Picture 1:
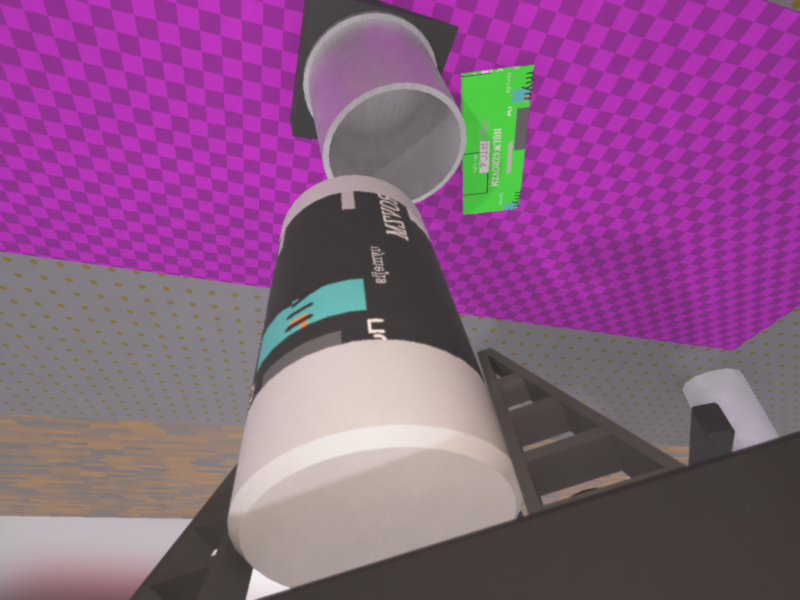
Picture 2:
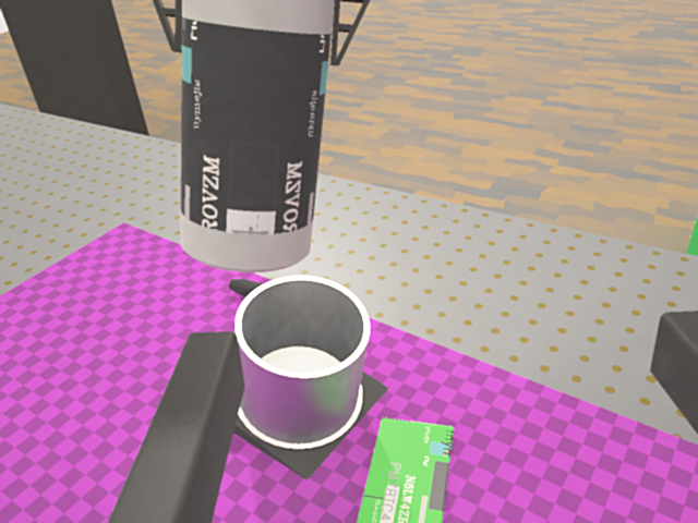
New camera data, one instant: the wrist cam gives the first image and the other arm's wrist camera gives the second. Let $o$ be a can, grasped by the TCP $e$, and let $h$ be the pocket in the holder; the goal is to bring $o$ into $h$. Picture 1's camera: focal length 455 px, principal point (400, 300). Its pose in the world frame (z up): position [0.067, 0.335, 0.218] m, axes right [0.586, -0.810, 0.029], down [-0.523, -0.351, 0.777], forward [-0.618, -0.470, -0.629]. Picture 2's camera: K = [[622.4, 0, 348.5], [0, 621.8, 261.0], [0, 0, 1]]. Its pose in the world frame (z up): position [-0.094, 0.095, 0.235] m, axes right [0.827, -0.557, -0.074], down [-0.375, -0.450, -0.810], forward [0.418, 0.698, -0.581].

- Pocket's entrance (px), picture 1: (396, 154)
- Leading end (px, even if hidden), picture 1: (354, 242)
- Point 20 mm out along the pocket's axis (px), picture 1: (408, 188)
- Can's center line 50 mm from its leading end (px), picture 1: (363, 337)
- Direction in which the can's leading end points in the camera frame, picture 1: [-0.13, -0.58, 0.81]
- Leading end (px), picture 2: (246, 248)
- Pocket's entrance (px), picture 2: (303, 322)
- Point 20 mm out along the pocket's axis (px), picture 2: (305, 289)
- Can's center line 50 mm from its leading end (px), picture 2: (253, 114)
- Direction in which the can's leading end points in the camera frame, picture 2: [-0.11, 0.91, 0.39]
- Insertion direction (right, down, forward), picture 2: [-0.09, 0.73, 0.68]
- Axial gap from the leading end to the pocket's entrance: 36.8 mm
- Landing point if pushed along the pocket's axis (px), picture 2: (248, 313)
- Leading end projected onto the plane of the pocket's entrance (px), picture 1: (338, 173)
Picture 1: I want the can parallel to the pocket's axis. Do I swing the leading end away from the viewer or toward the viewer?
Toward
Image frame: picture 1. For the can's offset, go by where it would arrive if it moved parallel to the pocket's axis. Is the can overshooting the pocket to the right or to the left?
left
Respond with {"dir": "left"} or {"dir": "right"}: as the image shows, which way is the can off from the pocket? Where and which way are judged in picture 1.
{"dir": "left"}
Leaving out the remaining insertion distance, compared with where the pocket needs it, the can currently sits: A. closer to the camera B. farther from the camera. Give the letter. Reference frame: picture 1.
B
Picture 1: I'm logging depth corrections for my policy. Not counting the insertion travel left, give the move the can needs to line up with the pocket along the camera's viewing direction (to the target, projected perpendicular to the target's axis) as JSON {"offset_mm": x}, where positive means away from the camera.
{"offset_mm": -0.8}
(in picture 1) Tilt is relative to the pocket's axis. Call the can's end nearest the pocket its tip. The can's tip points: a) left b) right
b
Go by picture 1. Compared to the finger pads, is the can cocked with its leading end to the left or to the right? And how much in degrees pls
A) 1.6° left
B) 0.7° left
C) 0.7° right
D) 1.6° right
A
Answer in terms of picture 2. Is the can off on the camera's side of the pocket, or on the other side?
the other side
